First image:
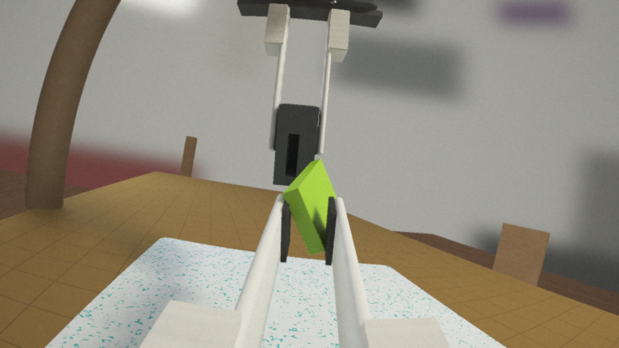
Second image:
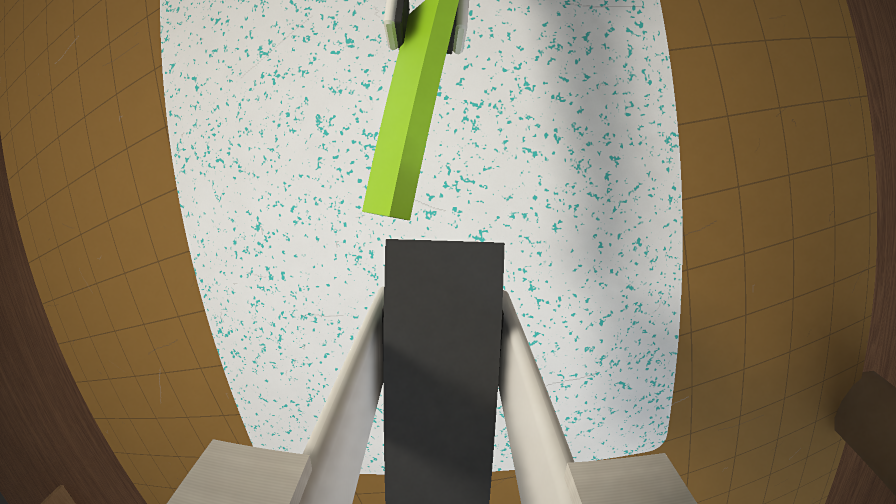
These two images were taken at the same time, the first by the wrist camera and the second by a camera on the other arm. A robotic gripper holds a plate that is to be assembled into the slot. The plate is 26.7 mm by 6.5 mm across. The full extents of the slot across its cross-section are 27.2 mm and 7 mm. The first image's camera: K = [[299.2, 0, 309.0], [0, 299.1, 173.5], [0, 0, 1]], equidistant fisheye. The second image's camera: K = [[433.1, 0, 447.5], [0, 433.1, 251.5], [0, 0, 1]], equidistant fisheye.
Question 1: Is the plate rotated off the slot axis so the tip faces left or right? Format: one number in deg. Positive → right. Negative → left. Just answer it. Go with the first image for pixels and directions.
+10
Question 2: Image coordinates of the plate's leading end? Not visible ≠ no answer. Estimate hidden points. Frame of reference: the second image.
(383,215)
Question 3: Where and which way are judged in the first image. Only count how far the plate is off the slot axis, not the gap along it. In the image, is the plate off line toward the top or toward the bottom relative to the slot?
Toward the bottom
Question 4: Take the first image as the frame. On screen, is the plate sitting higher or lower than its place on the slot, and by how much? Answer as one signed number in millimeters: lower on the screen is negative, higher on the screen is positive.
-13.9 mm
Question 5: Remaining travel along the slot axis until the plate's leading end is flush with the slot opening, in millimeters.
7.2 mm
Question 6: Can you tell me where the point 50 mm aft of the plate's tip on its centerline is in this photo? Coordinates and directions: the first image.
(313,204)
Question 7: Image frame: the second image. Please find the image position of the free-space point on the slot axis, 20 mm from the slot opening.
(453,170)
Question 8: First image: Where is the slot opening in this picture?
(292,155)
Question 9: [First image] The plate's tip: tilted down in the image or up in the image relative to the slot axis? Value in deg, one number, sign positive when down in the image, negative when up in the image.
+2
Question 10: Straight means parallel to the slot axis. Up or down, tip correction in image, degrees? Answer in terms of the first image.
Up 2°
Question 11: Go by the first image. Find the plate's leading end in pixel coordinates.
(324,180)
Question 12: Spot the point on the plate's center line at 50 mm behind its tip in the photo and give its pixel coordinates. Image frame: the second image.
(417,65)
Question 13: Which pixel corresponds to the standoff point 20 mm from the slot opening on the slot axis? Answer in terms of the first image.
(290,162)
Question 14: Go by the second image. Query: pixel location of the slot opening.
(450,241)
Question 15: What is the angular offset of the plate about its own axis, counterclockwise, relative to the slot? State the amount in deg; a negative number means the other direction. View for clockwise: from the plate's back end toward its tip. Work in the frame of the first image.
+28
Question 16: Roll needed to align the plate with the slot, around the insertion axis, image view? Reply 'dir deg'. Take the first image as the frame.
cw 28
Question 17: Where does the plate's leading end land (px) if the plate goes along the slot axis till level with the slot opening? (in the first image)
(323,177)
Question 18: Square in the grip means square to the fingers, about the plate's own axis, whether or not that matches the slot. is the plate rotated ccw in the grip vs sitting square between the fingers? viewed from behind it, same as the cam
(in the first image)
yes
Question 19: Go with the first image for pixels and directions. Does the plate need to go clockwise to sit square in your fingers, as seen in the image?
Yes
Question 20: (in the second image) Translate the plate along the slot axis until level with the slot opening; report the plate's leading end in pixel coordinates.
(383,239)
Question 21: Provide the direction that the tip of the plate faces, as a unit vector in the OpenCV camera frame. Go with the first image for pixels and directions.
[0.15, -0.20, 0.97]
